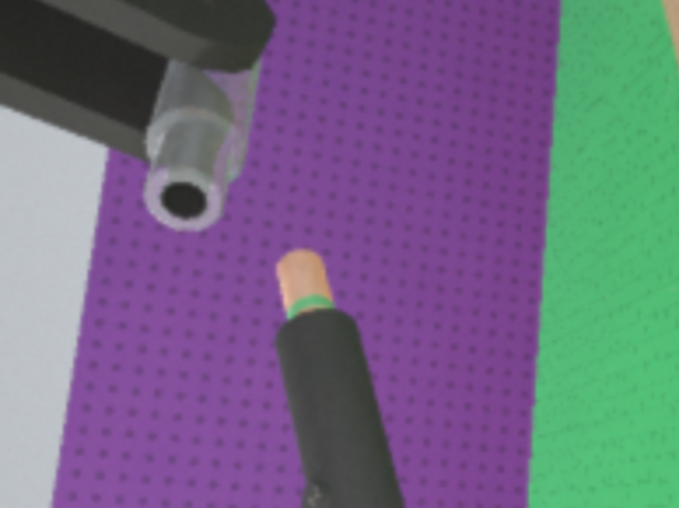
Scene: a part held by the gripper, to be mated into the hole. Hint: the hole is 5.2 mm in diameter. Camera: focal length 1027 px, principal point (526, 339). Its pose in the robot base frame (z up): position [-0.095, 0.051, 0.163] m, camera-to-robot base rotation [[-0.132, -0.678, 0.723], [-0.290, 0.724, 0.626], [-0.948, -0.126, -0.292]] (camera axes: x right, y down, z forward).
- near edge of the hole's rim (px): (186, 183)

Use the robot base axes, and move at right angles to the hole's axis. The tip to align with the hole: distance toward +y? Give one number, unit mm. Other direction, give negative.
12.2

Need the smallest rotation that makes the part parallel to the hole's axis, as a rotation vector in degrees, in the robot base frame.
[0, 13, 4]
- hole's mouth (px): (184, 200)

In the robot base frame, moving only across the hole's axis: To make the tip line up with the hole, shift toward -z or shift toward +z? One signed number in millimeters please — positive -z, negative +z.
-13.4
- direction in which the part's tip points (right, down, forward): [-0.30, -0.74, 0.61]
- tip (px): (299, 265)

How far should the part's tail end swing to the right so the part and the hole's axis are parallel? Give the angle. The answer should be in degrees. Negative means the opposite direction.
-13
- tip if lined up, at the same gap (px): (152, 334)
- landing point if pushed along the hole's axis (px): (310, 138)
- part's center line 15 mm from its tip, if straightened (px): (291, 369)
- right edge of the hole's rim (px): (206, 205)

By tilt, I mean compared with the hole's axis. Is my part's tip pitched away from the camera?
No.

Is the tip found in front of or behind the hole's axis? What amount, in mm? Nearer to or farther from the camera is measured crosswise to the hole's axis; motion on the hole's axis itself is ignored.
in front, 12.4 mm

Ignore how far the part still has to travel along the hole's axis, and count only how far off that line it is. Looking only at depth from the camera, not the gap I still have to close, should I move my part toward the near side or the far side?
Toward the far side.

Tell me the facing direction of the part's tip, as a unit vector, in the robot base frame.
[0.98, -0.07, 0.20]
